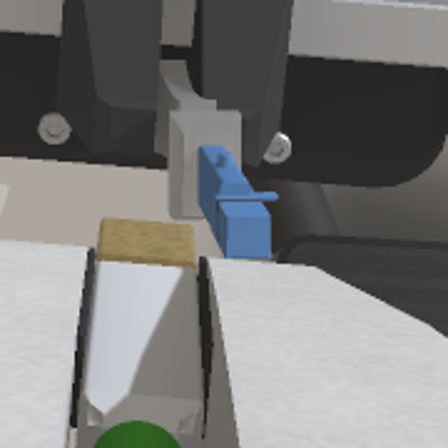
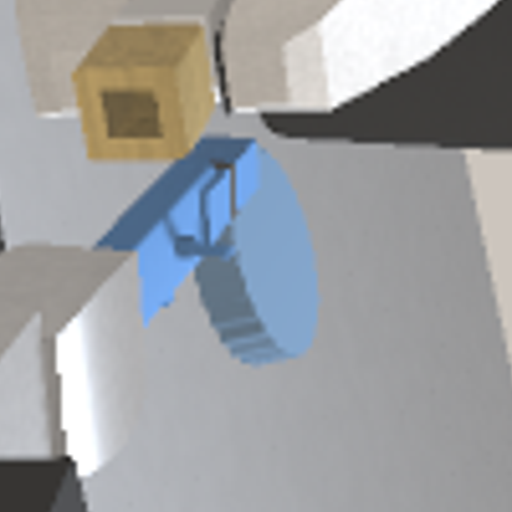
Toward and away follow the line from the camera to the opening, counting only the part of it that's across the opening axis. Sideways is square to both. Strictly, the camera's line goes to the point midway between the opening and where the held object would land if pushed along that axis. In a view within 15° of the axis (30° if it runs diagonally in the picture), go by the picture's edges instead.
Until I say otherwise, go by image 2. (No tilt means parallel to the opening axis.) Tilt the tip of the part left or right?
Left
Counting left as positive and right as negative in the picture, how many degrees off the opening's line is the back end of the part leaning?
7°
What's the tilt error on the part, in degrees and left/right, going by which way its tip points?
7° right
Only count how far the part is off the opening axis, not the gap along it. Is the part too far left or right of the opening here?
right
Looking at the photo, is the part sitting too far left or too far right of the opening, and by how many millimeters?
Too far right, 8 mm
